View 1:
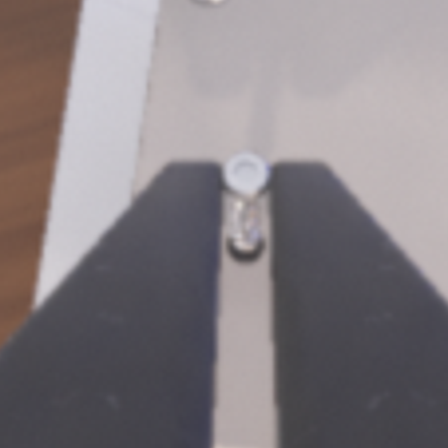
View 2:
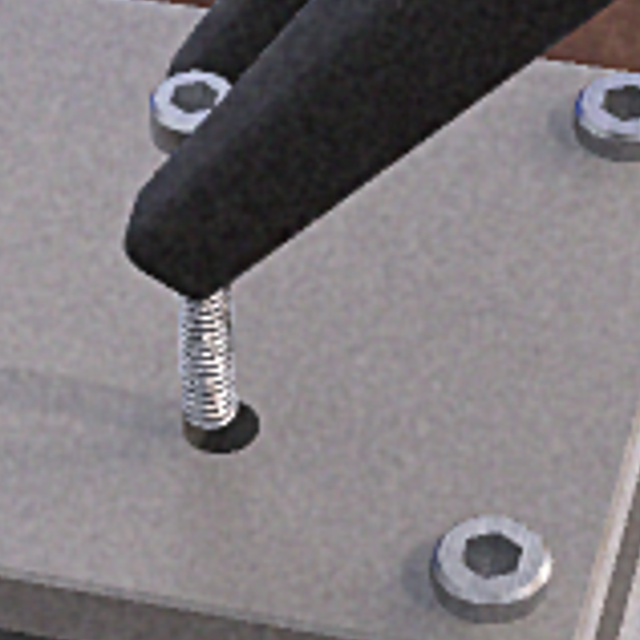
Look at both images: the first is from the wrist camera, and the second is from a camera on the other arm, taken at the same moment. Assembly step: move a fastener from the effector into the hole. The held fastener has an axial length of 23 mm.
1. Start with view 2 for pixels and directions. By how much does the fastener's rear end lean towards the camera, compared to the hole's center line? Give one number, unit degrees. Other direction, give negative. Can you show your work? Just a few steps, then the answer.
If it were straight, the fastener would be seen about 45° from end-on
It's seen about 45° from end-on
Its rear end leans 45 - 45 = 0°
=> 0
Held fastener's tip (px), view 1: (246, 237)
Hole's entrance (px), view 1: (245, 244)
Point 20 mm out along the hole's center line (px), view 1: (245, 189)
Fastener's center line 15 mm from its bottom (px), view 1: (246, 195)
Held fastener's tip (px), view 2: (209, 411)
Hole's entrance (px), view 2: (220, 425)
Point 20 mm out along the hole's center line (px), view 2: (207, 152)
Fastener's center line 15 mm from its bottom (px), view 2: (199, 208)
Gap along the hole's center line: 1.0 mm
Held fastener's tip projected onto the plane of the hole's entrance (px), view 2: (210, 424)
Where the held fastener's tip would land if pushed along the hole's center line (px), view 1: (246, 239)
